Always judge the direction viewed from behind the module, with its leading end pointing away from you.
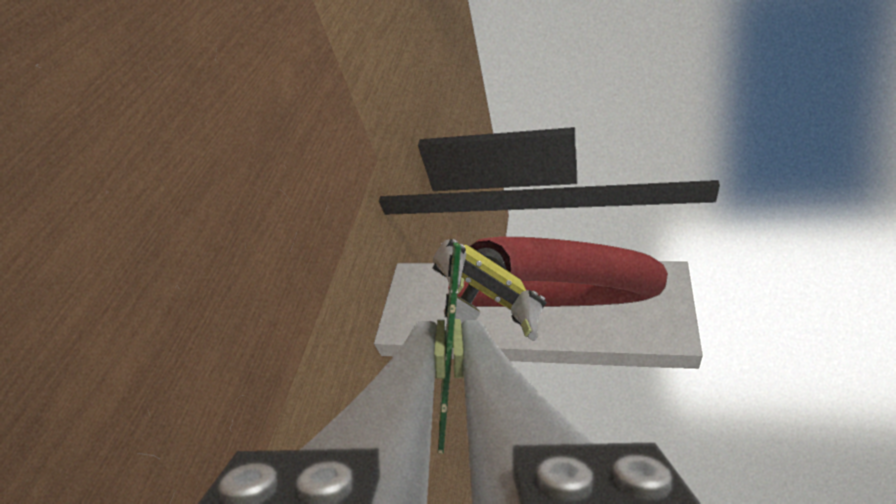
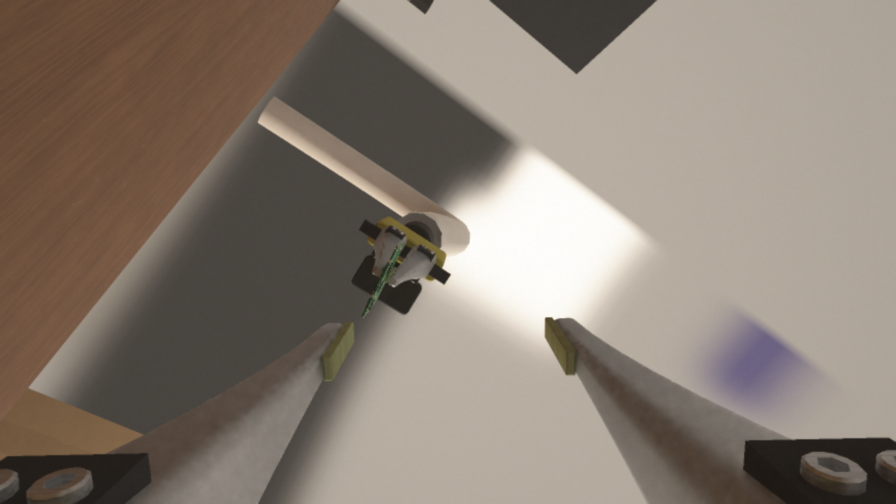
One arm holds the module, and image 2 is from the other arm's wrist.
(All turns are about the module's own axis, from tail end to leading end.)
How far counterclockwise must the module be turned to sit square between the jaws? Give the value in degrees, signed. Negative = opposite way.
6
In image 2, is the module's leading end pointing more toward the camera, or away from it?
toward
